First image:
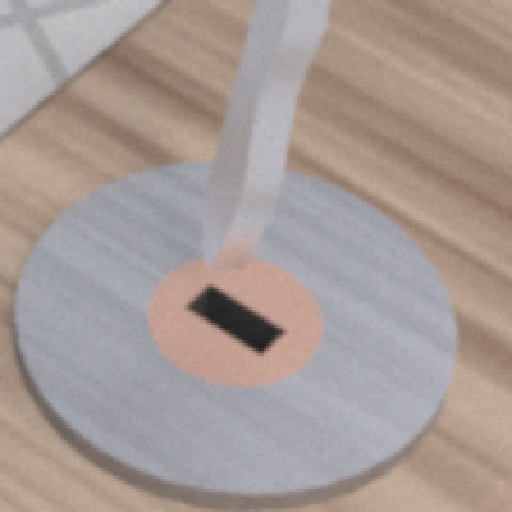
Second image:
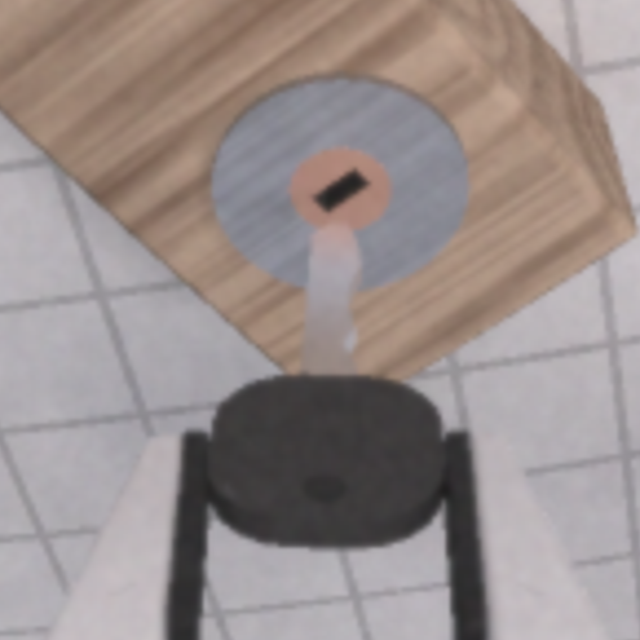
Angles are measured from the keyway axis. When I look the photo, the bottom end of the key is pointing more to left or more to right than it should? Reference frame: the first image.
left
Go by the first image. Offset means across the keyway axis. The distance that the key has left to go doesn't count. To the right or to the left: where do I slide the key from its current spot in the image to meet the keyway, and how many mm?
To the right, 2 mm
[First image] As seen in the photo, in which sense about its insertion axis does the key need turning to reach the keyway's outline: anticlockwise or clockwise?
anticlockwise
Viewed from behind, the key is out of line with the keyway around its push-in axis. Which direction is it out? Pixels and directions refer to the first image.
Clockwise
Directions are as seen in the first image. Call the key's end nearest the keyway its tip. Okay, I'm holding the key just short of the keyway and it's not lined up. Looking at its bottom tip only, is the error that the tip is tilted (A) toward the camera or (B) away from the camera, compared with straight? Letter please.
A
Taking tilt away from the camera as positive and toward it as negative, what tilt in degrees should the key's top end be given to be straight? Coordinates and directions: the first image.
-4°
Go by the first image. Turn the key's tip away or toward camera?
away
